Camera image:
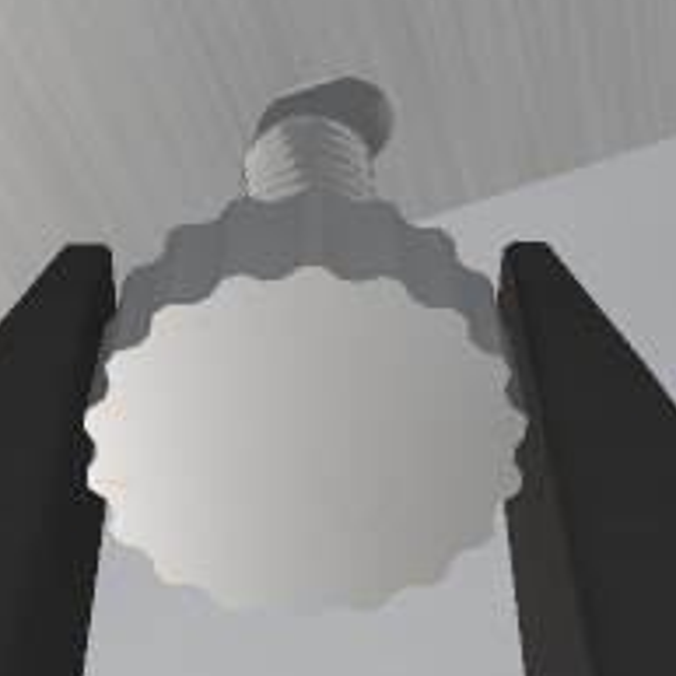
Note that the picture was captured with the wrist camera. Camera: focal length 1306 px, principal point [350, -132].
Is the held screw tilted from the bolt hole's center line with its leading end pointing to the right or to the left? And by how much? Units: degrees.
Right, 7°

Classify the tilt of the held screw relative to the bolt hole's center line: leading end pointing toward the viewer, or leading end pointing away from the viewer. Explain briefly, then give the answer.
If it were straight, the held screw would be seen about 47° from end-on
It's seen about 33° from end-on
Its tail end leans 47 - 33 = 14° toward the viewer, so its leading end points away from the viewer
=> Away

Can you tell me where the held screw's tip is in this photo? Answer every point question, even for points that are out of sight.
[308, 167]

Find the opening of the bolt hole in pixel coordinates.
[326, 129]

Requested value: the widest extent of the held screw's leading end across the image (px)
129 px

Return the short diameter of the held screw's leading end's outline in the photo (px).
111 px

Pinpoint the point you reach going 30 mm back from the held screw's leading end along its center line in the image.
[306, 414]

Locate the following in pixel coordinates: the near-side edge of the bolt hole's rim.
[314, 79]

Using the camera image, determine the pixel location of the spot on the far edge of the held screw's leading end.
[319, 221]

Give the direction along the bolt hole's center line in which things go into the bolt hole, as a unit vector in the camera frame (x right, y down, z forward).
[-0.19, -0.54, 0.82]

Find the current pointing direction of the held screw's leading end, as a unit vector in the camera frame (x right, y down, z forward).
[-0.03, -0.34, 0.94]

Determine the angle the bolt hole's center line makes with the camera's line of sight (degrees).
45°

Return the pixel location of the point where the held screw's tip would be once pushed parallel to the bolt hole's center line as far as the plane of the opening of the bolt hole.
[299, 130]
